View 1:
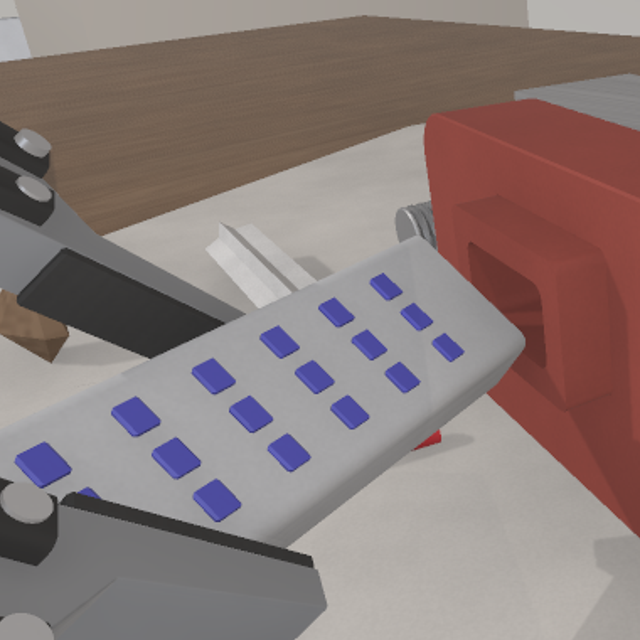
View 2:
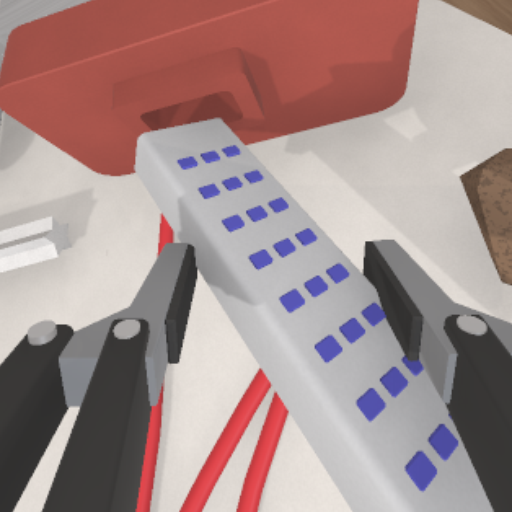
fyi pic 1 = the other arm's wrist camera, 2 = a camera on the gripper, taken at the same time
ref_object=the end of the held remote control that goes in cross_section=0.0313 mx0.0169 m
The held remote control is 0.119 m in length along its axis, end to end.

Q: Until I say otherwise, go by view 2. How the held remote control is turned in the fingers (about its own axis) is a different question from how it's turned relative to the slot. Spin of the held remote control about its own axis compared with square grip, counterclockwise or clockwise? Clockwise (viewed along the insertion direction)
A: clockwise
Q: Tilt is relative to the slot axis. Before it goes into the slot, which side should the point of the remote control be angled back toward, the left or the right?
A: It should be angled back toward the right.
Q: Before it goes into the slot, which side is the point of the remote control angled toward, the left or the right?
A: It's angled toward the left.
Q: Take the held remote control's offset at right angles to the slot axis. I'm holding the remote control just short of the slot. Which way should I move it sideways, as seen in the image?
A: Right.
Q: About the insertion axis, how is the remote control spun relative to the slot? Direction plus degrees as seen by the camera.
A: CW 37°
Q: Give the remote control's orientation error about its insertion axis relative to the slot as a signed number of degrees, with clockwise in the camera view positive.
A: 37°
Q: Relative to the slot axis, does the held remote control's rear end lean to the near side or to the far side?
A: near side
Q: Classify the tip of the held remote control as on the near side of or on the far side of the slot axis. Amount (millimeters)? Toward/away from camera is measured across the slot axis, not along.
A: far side, 4.1 mm
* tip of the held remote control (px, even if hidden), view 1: (455, 311)
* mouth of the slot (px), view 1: (505, 302)
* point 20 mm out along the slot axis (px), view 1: (407, 331)
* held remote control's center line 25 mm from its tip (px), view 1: (367, 365)
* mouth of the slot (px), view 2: (193, 116)
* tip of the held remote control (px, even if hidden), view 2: (179, 143)
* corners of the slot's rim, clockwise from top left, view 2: (136, 115), (229, 89), (245, 118), (161, 140)
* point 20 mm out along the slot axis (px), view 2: (196, 169)
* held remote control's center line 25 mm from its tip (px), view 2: (218, 194)
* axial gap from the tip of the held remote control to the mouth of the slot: 8.0 mm
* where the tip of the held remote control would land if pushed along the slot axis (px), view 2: (178, 124)
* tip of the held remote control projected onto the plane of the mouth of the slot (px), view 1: (492, 300)
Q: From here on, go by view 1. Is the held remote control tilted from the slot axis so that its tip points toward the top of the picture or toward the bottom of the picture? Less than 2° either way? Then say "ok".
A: up
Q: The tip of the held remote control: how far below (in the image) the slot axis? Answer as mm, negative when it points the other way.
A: -1.0
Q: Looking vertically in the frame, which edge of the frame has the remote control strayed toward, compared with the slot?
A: The top edge
